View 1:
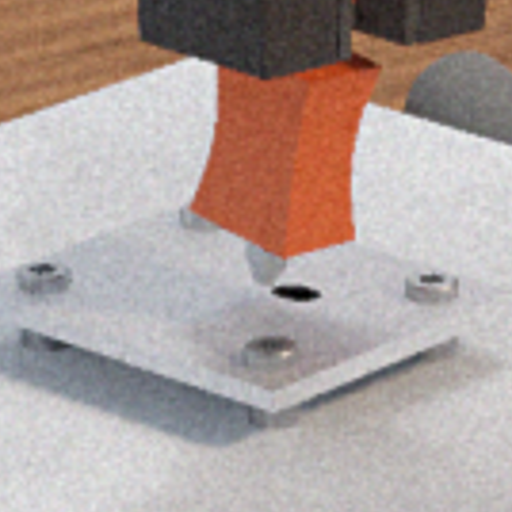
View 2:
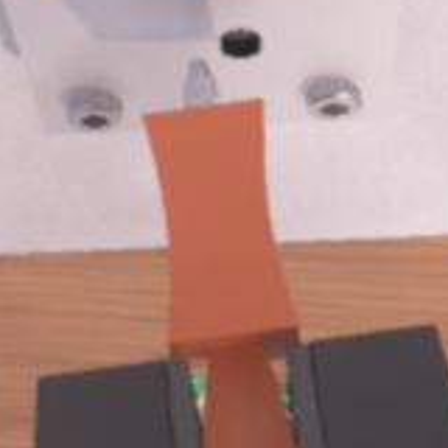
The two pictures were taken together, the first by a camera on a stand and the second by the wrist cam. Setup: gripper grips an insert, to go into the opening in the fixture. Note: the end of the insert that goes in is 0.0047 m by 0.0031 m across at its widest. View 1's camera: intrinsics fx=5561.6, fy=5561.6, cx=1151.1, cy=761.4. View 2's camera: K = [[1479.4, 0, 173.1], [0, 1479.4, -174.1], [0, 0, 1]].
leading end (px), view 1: x=263, y=282
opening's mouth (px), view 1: x=296, y=292
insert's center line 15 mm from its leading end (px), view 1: x=284, y=140
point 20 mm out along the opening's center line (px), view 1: x=289, y=98
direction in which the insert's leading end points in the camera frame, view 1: [-0.20, 0.87, 0.44]
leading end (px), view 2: x=197, y=63
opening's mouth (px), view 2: x=240, y=44
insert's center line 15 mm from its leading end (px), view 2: x=220, y=234
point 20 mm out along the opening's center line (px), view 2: x=251, y=262
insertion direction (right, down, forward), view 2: [-0.01, -0.79, 0.62]
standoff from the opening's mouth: 2.0 mm
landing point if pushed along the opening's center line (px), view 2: x=196, y=42
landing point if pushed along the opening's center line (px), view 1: x=264, y=302

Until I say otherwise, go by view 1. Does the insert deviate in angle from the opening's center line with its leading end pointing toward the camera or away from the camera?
away

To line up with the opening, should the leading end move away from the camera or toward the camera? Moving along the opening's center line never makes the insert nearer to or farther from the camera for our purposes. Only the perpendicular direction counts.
away

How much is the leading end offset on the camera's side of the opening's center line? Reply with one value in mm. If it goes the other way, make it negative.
2.3

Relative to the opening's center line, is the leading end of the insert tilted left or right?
left

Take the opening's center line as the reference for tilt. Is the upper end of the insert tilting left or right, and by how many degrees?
Right, 10 degrees

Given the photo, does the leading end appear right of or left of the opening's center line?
left

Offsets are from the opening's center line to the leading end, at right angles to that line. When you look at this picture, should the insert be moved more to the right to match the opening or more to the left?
right
